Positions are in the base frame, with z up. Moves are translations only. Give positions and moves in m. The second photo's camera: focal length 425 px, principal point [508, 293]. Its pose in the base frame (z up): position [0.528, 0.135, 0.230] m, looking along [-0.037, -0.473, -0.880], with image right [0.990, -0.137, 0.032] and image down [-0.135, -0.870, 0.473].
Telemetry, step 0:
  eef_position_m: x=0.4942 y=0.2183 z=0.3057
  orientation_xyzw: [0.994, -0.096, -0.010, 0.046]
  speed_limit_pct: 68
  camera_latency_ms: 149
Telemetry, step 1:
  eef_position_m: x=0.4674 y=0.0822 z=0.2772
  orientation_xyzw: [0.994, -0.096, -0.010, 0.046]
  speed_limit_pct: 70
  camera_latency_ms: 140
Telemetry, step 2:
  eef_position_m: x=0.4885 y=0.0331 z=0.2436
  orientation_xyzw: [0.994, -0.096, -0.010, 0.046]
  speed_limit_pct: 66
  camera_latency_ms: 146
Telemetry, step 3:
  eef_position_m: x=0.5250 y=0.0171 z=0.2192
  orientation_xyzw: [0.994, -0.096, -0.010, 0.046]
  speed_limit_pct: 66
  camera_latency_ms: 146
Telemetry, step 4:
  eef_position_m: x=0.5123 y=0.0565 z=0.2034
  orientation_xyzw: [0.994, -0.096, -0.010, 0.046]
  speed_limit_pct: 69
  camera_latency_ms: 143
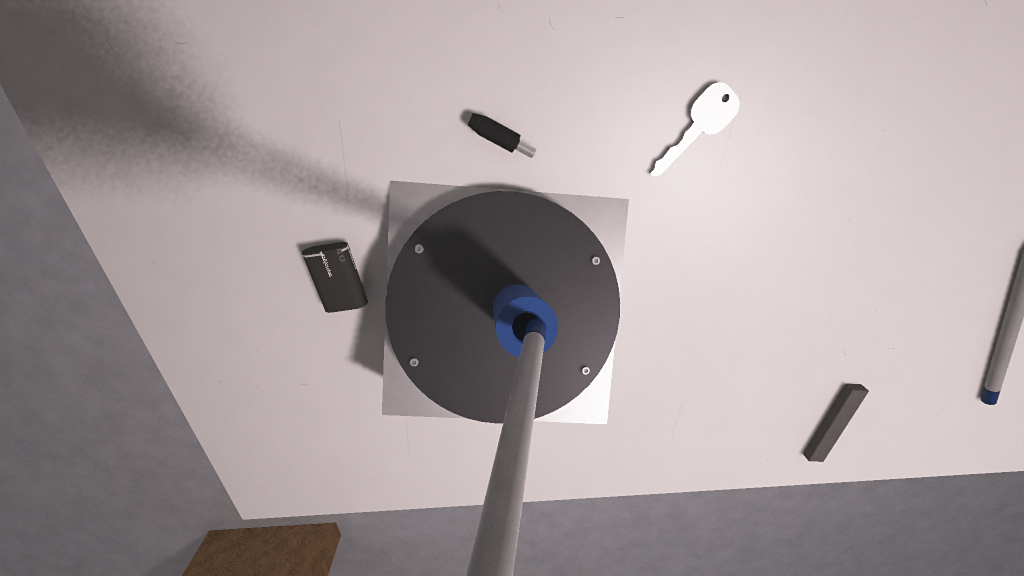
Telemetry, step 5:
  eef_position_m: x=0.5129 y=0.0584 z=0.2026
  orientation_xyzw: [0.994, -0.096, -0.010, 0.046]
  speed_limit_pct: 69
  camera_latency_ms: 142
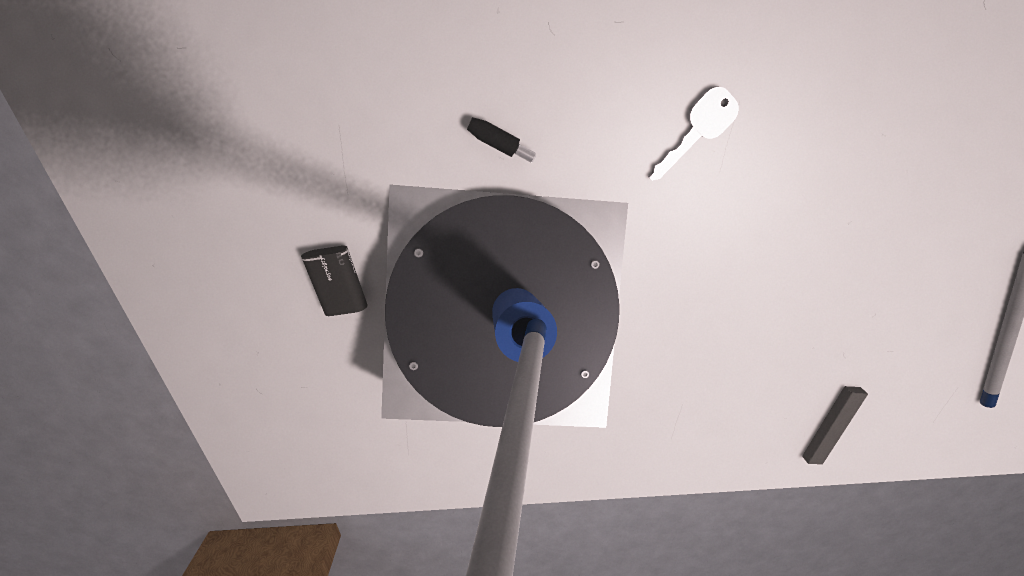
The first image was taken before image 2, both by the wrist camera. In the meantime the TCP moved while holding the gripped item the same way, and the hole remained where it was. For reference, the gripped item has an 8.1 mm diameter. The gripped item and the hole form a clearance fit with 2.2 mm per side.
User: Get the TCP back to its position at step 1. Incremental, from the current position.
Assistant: x=-0.0455 y=0.0238 z=0.0746
